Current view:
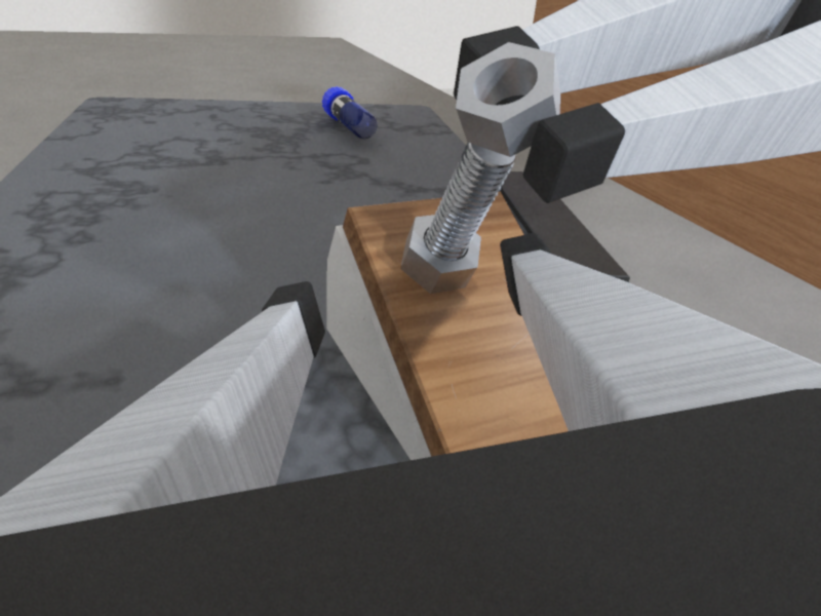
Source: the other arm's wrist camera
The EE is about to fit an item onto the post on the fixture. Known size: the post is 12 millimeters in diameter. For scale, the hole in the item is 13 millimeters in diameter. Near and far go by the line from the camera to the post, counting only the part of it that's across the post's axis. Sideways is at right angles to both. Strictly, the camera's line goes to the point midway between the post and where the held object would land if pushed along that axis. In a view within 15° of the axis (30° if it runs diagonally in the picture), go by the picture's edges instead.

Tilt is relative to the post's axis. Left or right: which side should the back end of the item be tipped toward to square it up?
Right
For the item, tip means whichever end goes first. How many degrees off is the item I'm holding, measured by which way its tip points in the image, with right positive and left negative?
29°
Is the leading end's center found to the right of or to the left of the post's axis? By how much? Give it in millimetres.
1.1 mm right
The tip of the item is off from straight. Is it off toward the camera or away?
away
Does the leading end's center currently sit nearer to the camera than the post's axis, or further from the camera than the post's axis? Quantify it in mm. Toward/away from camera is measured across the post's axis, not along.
1.1 mm nearer
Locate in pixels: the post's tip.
[493, 147]
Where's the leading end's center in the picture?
[513, 117]
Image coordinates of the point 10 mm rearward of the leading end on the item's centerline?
[505, 81]
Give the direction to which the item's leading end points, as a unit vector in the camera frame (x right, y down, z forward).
[0.31, 0.46, 0.83]
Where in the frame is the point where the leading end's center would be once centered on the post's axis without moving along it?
[510, 112]
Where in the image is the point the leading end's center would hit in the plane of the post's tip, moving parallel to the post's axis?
[496, 152]
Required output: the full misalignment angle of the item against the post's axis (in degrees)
34
